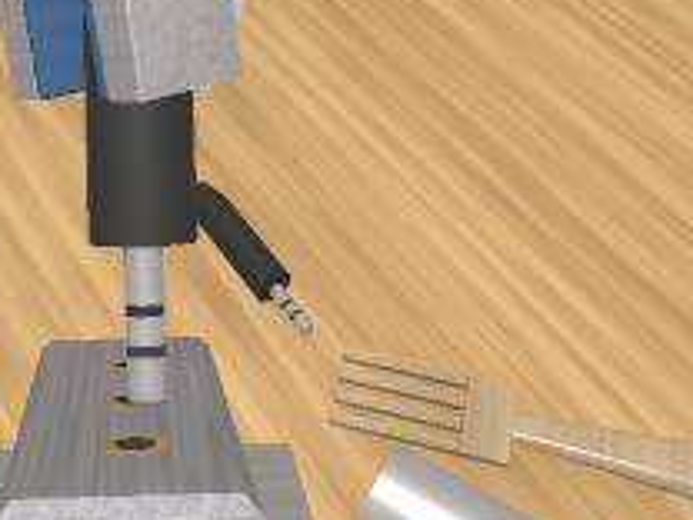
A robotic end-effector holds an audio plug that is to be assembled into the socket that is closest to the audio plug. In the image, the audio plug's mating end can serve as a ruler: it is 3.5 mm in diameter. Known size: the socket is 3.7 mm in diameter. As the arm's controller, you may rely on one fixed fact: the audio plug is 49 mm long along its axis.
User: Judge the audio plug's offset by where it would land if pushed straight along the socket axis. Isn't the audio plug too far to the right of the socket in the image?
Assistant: Yes
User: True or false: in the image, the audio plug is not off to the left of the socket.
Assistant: True
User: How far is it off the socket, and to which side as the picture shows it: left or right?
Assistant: 1.2 mm to the right
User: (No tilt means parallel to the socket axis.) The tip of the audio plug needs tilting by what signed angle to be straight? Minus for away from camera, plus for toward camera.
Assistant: -3.3°
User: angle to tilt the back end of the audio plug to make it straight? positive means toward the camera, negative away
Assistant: +3.3°
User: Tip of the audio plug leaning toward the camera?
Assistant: Yes
